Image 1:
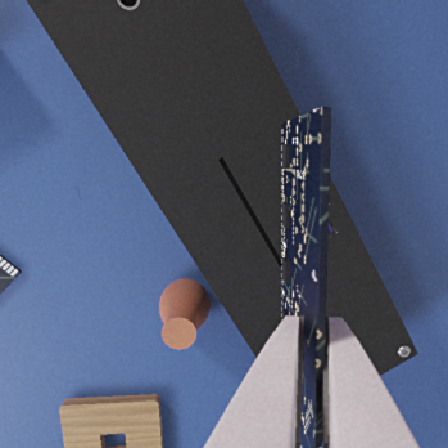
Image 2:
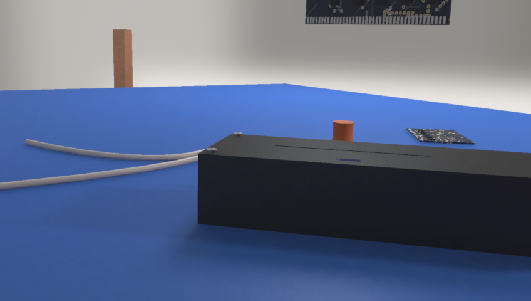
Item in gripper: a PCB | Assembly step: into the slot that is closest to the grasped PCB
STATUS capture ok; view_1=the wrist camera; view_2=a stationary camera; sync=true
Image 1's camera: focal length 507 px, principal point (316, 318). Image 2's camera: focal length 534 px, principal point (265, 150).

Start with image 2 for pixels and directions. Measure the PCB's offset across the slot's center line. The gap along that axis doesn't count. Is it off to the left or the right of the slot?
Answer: right
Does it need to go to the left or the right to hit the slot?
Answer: left
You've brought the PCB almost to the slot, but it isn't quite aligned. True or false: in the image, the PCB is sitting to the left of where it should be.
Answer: False
